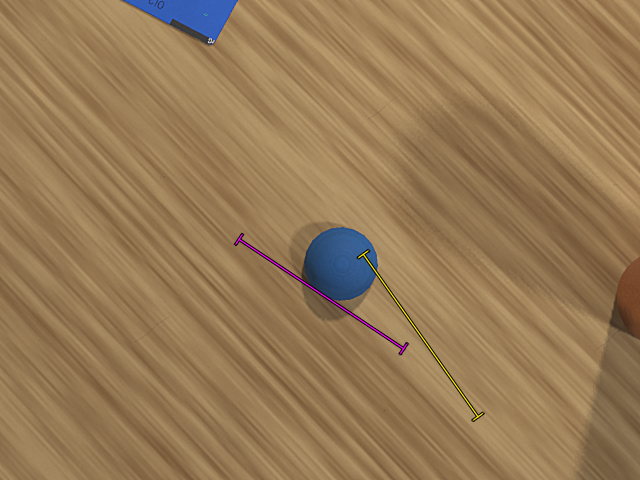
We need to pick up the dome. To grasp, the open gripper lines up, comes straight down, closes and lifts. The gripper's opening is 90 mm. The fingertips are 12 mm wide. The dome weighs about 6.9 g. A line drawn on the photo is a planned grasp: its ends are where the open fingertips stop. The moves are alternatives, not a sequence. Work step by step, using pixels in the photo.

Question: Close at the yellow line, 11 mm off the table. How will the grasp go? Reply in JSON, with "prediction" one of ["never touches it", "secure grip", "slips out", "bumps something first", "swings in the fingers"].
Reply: Open fingertips: [363, 254] and [478, 416]
Way in: a finger hits the dome at [351, 258].
Answer: {"prediction": "bumps something first"}

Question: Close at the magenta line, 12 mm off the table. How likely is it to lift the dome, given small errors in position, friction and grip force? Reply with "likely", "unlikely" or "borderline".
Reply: Open fingertips: [239, 239] and [403, 348]
Way in: clear.
The fingers overlap it by 2 mm from their tips.
They only catch its edge, so the first finger pushes it aside.
Answer: unlikely
